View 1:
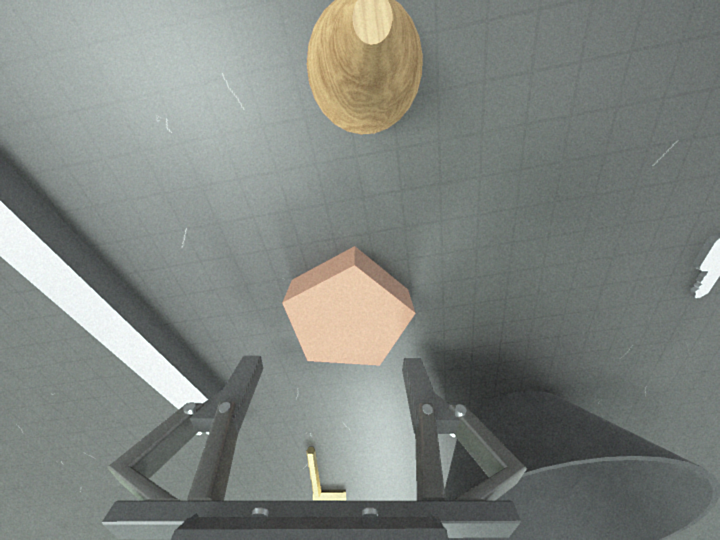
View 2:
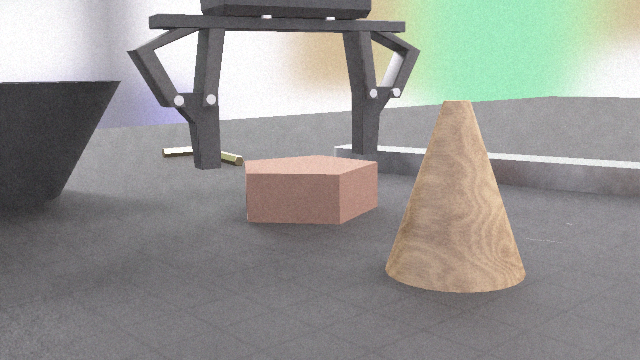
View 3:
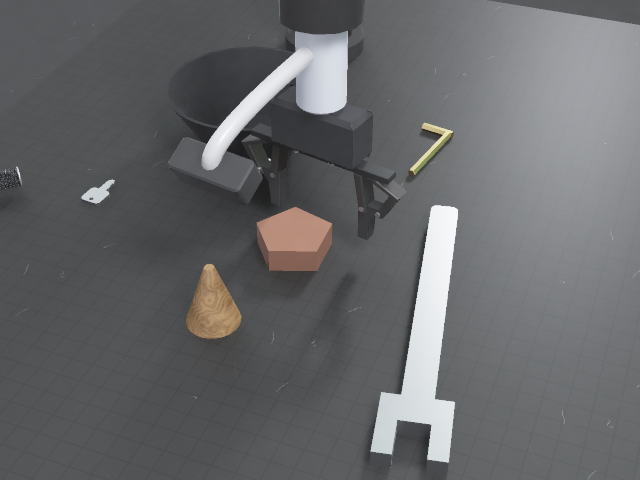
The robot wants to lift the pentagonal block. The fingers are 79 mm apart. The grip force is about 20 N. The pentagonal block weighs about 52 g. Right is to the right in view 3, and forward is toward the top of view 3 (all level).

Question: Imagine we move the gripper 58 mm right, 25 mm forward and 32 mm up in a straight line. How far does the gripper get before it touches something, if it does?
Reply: All the way
